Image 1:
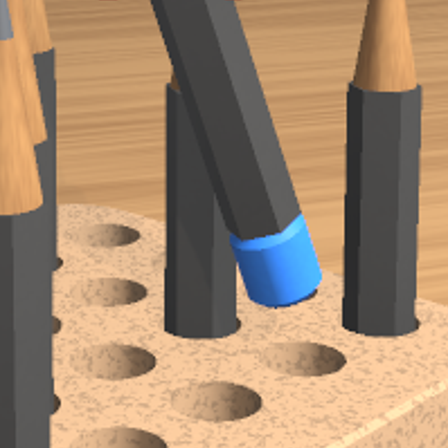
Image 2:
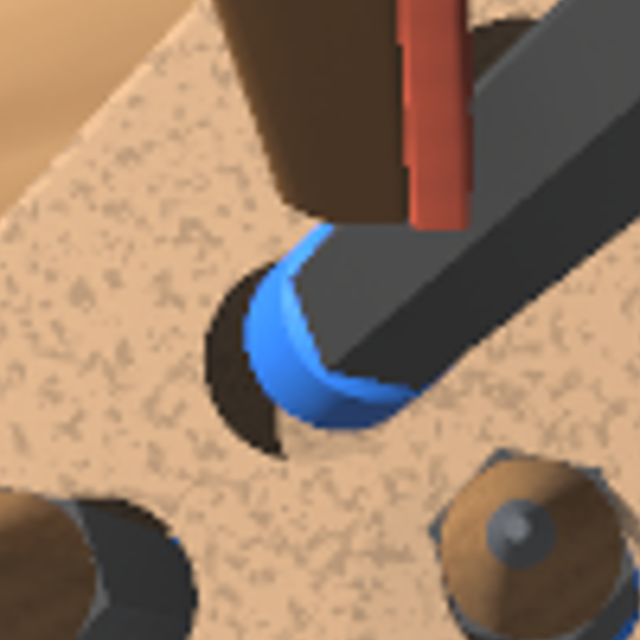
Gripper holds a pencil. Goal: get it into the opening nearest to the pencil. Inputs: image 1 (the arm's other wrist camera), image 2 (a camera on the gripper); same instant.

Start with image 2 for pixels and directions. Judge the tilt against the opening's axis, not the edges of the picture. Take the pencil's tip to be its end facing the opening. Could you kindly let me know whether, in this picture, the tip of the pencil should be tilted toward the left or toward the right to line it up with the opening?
The tip should be tilted toward the right.

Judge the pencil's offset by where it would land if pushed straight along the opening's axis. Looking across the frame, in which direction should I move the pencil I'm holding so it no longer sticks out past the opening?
To the left.

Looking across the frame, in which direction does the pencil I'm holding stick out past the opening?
To the right.

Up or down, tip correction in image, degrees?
Up 7.5°

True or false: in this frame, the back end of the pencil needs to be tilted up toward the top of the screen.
False

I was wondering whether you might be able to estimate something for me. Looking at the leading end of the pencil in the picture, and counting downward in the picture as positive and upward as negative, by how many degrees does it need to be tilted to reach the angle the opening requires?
-7.5°
